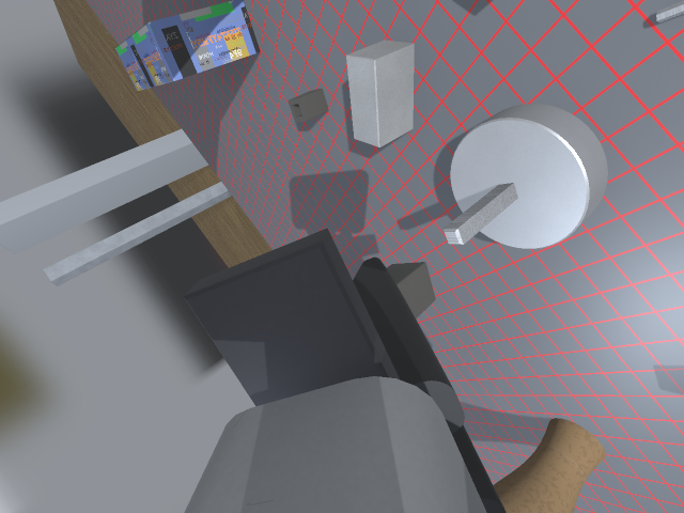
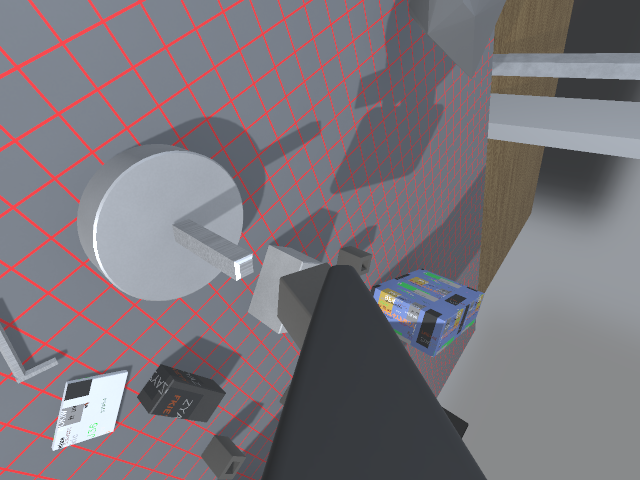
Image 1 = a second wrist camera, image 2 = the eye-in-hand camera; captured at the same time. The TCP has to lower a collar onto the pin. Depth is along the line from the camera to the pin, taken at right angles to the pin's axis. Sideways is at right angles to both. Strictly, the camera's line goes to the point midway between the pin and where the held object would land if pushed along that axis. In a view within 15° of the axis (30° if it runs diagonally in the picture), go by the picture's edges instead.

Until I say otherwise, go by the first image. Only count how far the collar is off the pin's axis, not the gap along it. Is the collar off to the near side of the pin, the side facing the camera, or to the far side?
far

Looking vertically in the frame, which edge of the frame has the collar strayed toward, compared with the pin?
The bottom edge

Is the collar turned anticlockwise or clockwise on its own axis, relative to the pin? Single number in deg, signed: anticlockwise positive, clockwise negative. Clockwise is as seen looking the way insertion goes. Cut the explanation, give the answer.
0

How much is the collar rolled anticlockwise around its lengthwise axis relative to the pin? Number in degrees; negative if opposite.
0

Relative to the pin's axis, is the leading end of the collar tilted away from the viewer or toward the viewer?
Away
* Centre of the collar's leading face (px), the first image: (413, 281)
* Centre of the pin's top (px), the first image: (451, 237)
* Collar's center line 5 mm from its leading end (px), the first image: (406, 287)
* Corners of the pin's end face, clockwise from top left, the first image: (444, 232), (454, 231), (459, 243), (448, 243)
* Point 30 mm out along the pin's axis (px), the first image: (401, 279)
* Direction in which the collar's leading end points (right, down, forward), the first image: [0.64, -0.37, 0.67]
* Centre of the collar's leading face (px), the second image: (301, 289)
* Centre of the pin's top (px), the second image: (246, 268)
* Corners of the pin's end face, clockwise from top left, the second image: (239, 264), (252, 258), (253, 271), (240, 278)
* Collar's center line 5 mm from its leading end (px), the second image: (311, 301)
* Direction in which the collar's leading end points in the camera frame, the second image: [-0.53, -0.53, 0.66]
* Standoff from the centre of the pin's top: 25 mm
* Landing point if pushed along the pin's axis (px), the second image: (245, 257)
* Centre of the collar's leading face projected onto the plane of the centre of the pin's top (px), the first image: (454, 246)

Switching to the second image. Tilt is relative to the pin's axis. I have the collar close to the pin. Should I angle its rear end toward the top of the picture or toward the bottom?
Top

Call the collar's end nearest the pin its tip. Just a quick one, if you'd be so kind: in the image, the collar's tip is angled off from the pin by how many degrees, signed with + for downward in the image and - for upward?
-17°
